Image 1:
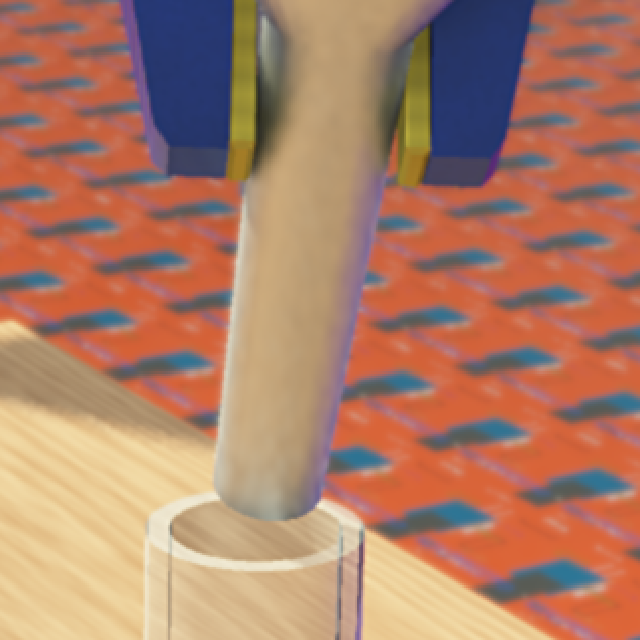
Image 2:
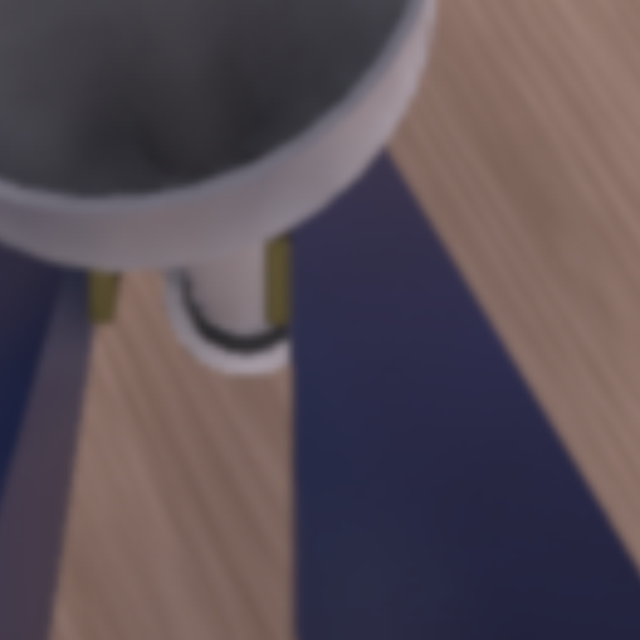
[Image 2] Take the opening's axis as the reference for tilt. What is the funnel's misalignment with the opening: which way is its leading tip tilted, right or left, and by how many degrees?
Right, 5 degrees

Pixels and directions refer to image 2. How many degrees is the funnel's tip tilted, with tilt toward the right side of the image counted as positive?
5°

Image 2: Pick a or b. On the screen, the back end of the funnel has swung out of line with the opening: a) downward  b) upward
b

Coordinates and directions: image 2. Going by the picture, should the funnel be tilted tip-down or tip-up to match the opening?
tip-up

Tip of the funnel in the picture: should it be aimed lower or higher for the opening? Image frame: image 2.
higher

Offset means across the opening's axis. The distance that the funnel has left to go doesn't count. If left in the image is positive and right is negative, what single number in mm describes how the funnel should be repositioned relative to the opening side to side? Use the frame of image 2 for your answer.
-0.9 mm

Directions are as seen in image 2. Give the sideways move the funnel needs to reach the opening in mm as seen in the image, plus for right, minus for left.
+0.9 mm

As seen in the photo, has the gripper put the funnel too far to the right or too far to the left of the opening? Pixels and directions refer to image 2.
It has put it too far to the left.
